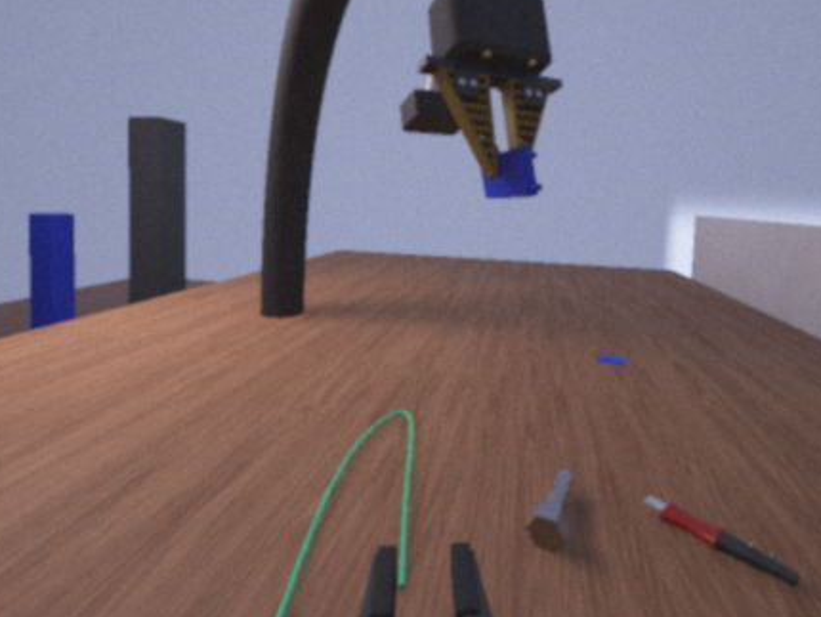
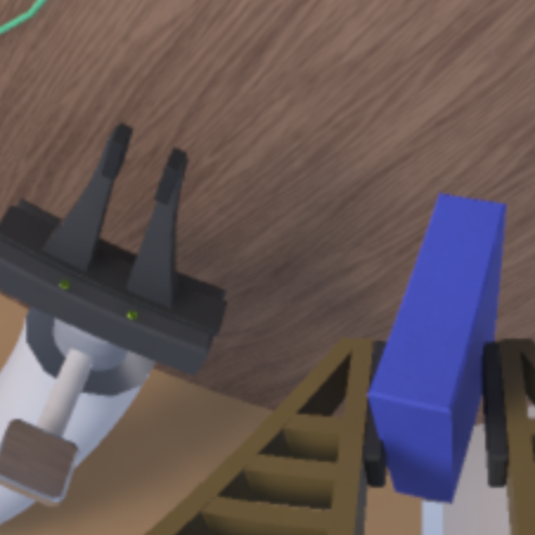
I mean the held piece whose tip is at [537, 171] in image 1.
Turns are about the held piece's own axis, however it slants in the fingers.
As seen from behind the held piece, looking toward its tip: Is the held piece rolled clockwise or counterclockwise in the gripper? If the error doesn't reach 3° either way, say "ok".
Clockwise
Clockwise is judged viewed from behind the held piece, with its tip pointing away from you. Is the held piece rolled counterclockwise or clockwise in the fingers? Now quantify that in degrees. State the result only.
Clockwise, 14°
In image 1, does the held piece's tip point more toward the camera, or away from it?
Toward
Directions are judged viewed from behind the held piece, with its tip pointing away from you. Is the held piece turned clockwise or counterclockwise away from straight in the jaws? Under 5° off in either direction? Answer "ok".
Clockwise
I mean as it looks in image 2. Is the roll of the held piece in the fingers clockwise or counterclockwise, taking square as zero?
Clockwise
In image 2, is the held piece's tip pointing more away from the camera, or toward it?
Away
